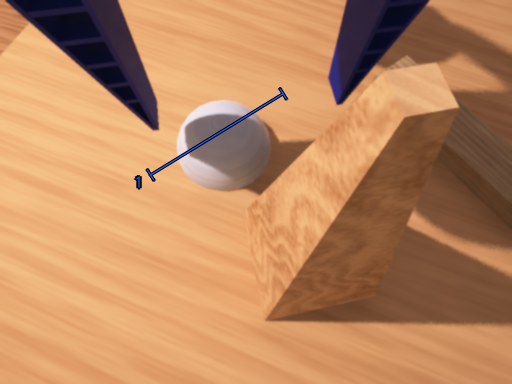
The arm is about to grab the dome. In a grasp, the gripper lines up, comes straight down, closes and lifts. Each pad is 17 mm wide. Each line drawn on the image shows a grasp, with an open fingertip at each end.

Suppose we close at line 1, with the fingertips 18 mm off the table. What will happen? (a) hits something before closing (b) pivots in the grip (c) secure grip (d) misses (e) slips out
e
